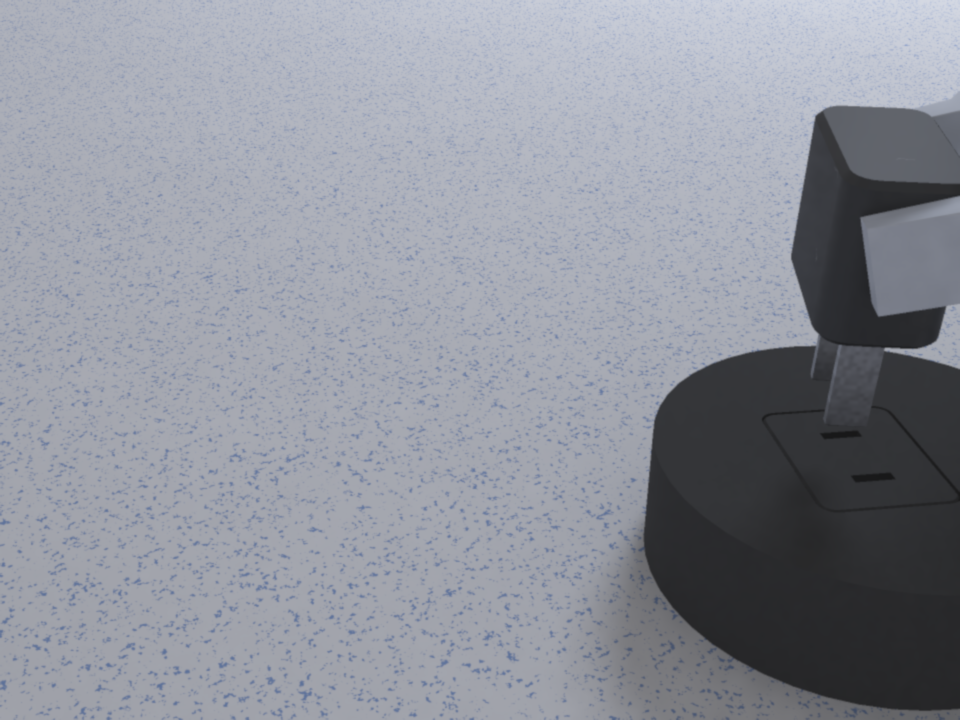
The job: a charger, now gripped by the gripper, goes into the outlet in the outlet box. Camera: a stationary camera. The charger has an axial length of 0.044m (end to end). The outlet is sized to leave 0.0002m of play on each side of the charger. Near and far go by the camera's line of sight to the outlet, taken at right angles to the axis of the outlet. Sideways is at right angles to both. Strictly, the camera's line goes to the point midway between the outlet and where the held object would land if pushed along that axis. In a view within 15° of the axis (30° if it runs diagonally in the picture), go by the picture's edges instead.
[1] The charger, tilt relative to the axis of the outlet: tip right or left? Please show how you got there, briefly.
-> Tip at [837, 401]
30 mm back along its center line: [873, 231]
If it were straight, that would be at [868, 226]
The difference has a component of 6.4 px right
At about 7.16 px/mm, that's 6.4 / 7.16 = 0.9 mm
Its back end leans asin(0.9 / 30) = 2° that way, so its tip points left
Answer: Left
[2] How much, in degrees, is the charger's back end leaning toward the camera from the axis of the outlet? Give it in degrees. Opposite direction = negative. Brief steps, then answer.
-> If it were straight, the charger would be seen about 61° from end-on
It's seen about 57° from end-on
Its back end leans 61 - 57 = 4° toward the camera, so its tip points away from the camera
Answer: 4
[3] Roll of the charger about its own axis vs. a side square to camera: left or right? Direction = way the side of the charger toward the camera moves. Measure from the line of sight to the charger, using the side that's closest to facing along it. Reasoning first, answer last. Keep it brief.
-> Across its tip, its midline runs from [817, 400] to [857, 402]
Square to the camera, that would run from [817, 397] to [857, 405]
So it's rolled about 16° right
Answer: Right
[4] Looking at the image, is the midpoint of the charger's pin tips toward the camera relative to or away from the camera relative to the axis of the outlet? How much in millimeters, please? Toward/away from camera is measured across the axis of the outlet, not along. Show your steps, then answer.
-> Tip at [837, 401], outlet at [856, 455]
Gap along the axis ≈ 10.5 mm
Pushed straight in, it lands at [827, 456]
Its miss has a component of 6.7 px toward the camera
Scale that way ≈ 3.22 px/mm
Offset = 6.7 / 3.22 = 2.1 mm
Answer: Toward, 2.1 mm
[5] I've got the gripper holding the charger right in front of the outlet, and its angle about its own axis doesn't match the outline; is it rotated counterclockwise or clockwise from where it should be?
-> It's rotated 12° clockwise from where it should be.
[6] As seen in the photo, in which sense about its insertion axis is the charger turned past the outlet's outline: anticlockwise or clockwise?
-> clockwise
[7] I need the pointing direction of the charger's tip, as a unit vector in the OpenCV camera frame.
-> [-0.01, 0.84, 0.54]
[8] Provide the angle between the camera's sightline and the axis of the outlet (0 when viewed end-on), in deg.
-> 58 degrees
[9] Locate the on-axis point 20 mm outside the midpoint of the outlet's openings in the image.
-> [877, 348]
